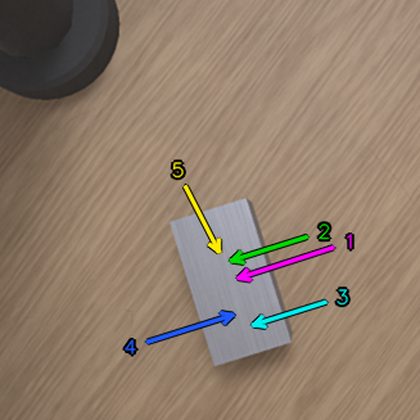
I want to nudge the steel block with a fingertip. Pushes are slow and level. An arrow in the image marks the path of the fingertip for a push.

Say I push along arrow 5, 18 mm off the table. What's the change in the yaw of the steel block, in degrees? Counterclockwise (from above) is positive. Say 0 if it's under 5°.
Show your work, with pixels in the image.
The push goes from [185, 186] to [218, 251].
In the image, it goes mostly down.
The center of mass is at [234, 279].
The push's line passes through the center of mass.
Pushing down, through the center of mass, slides it with almost no turn.
Answer: 0
